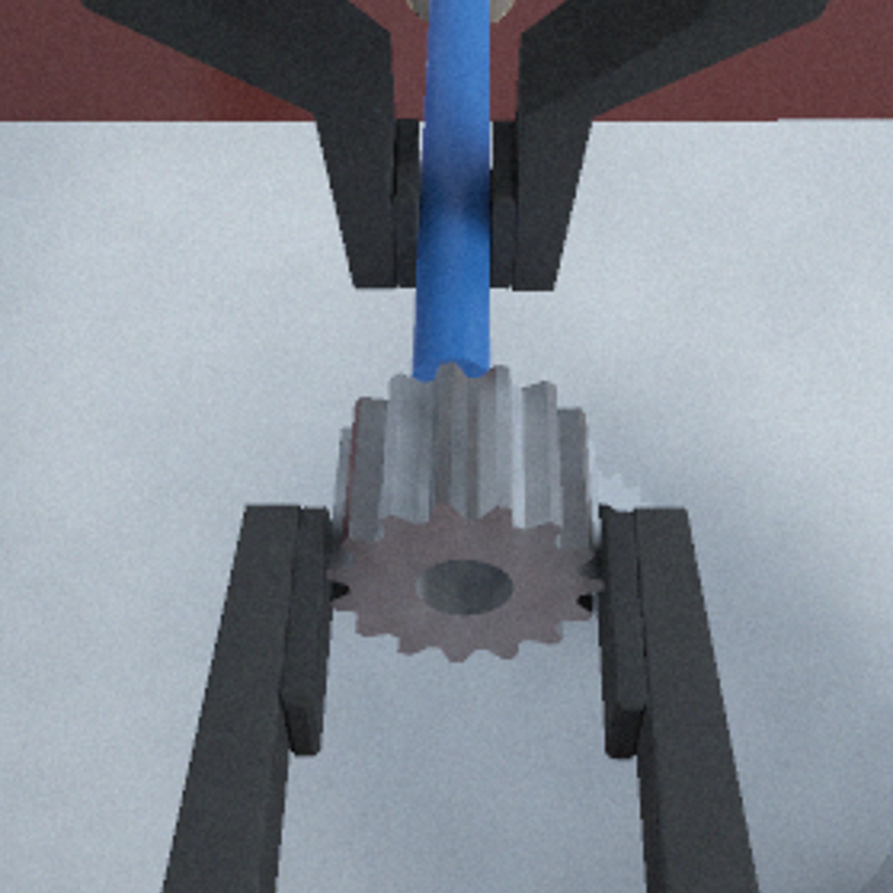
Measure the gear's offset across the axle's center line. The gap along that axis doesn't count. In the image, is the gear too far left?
No
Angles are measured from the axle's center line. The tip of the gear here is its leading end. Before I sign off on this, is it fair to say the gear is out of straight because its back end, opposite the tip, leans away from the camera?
No
